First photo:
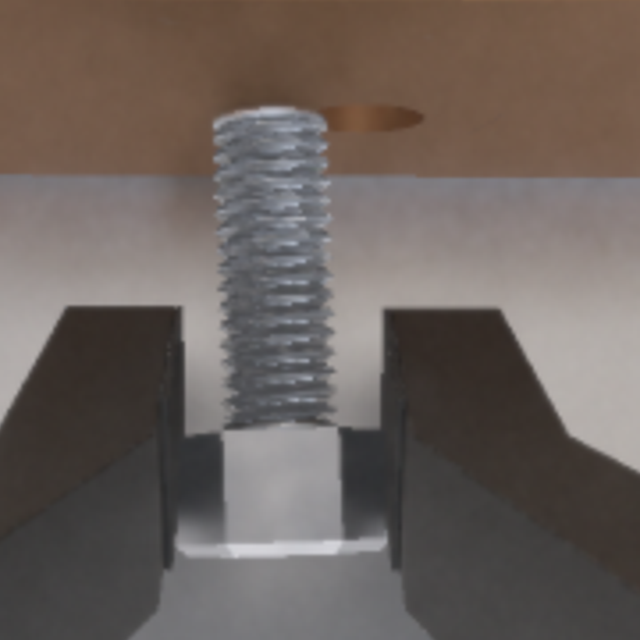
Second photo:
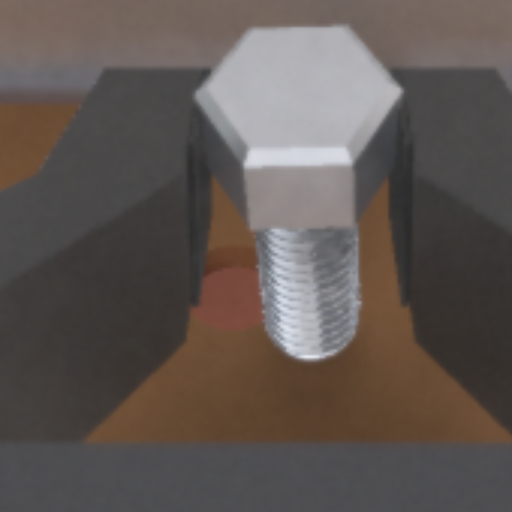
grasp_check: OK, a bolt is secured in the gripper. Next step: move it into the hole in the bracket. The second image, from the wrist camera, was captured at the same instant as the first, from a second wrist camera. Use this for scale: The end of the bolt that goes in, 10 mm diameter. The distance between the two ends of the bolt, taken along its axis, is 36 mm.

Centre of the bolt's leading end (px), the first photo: (269, 119)
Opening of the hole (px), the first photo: (364, 118)
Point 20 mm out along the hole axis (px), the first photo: (365, 345)
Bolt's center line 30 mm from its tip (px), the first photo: (282, 474)
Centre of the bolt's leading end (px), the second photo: (312, 319)
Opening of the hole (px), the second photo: (233, 286)
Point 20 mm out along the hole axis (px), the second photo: (226, 169)
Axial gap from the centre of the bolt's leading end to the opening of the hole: 1.2 mm
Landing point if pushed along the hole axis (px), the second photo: (312, 325)
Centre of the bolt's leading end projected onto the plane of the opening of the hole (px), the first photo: (269, 105)

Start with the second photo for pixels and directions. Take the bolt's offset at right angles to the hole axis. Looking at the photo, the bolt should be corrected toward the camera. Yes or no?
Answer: No

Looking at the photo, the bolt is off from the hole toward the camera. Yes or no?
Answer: Yes

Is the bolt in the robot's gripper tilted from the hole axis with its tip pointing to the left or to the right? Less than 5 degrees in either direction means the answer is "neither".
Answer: neither

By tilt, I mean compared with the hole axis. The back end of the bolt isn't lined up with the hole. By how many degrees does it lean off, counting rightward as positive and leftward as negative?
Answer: -2.3°

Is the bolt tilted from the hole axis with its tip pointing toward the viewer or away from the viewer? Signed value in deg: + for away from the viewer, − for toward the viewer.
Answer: -0.1

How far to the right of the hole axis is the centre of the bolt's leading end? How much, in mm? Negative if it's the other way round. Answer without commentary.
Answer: 8.1

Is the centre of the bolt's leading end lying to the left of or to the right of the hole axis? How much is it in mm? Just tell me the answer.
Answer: Right, 8.1 mm
